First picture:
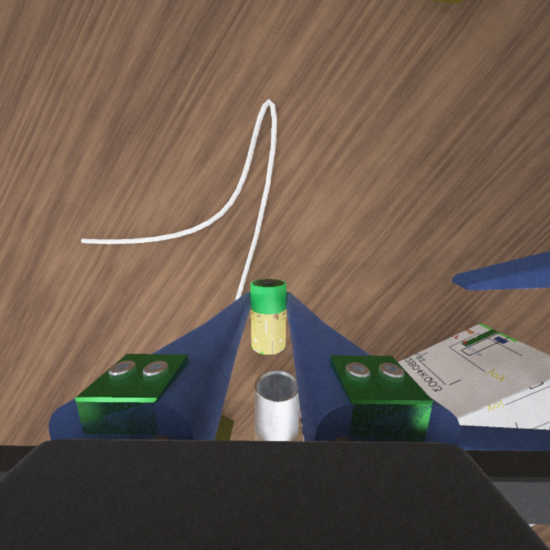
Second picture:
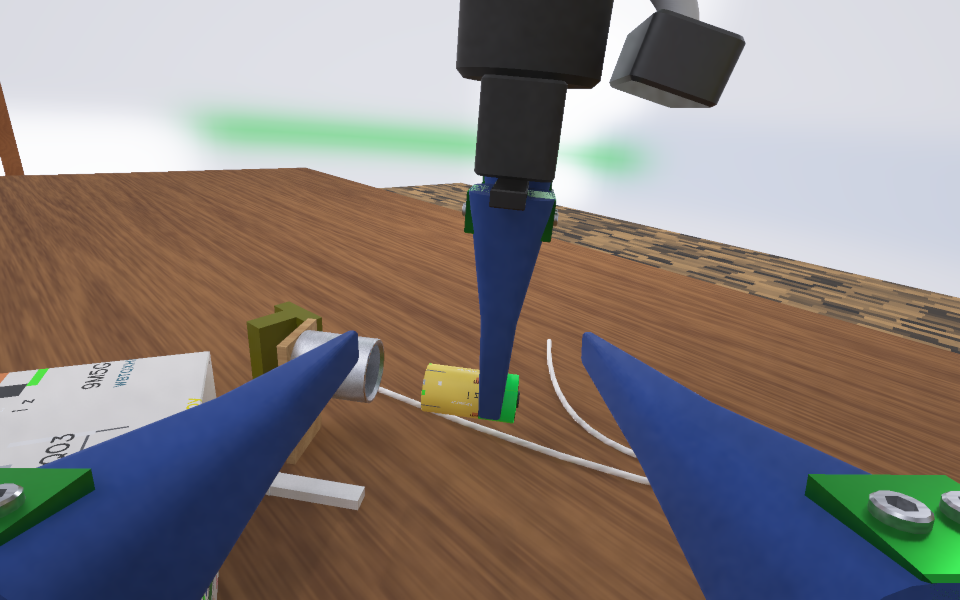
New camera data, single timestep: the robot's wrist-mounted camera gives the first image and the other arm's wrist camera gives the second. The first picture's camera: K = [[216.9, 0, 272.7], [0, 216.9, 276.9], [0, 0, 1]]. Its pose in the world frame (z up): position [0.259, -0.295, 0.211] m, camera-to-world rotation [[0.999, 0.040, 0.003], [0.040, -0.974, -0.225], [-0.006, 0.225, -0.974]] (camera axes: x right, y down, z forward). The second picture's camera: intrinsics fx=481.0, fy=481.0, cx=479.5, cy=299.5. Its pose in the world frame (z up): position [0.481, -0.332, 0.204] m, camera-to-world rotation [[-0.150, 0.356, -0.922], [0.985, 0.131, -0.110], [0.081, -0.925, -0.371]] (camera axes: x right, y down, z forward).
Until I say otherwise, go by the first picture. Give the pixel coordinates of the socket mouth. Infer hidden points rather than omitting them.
[277, 384]
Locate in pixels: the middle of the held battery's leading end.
[268, 345]
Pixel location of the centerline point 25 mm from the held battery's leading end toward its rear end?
[268, 315]
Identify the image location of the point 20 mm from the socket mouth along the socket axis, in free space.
[277, 360]
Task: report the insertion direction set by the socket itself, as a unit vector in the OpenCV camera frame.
[0.00, 0.97, 0.22]
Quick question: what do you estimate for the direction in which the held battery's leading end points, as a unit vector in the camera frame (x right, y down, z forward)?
[0.00, 0.97, 0.22]
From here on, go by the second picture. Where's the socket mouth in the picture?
[375, 370]
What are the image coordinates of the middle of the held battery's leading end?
[425, 387]
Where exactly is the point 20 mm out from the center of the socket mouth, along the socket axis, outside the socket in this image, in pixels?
[411, 375]
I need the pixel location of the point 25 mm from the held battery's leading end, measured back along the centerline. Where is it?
[470, 393]
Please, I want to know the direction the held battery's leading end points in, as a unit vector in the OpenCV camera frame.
[-0.99, -0.12, 0.08]
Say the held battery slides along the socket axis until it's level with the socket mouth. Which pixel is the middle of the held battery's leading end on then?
[378, 380]
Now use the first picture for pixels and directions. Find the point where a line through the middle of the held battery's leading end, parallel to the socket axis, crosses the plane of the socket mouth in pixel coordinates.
[268, 375]
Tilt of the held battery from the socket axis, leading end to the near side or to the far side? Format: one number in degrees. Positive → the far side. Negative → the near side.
0
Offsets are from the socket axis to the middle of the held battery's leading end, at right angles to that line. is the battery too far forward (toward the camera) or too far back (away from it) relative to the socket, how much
too far back, 10.1 mm
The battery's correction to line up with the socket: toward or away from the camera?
Toward
